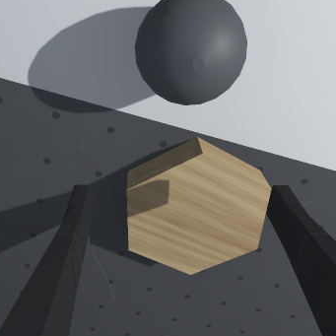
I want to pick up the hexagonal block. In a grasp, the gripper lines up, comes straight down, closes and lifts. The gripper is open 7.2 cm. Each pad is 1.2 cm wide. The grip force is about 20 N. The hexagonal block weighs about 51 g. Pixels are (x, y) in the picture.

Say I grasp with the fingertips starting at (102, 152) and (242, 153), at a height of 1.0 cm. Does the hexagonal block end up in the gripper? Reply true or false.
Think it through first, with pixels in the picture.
Way in: clear.
The fingers overlap it by 0.7 cm from their tips.
They meet a corner or a slope.
That's too steep for friction to hold.
Answer: false
